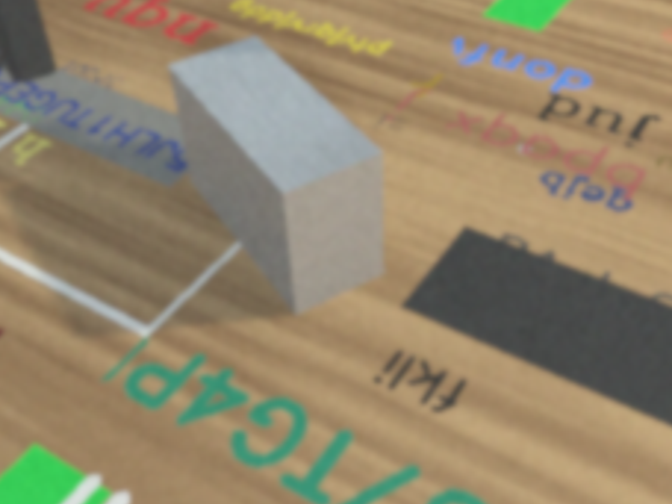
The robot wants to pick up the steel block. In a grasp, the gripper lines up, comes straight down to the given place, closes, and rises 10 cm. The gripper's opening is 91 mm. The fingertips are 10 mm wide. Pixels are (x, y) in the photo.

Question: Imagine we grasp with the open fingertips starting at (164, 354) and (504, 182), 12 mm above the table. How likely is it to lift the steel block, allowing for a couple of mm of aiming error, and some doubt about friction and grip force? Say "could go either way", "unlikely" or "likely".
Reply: could go either way
